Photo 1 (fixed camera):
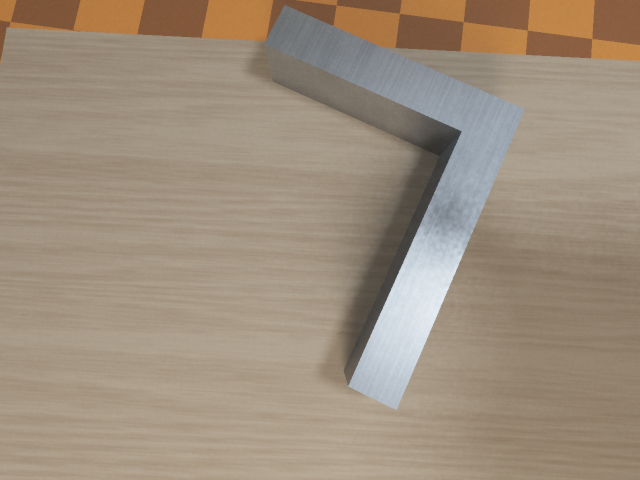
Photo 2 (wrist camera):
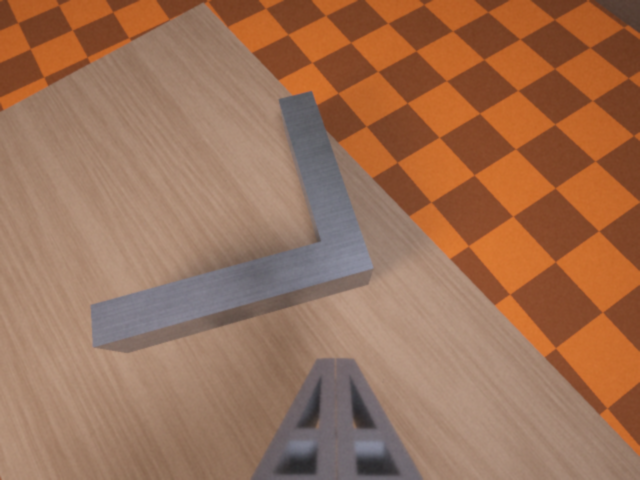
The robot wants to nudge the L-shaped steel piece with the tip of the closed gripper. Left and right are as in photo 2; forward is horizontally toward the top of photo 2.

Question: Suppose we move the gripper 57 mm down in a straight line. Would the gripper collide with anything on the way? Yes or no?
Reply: No
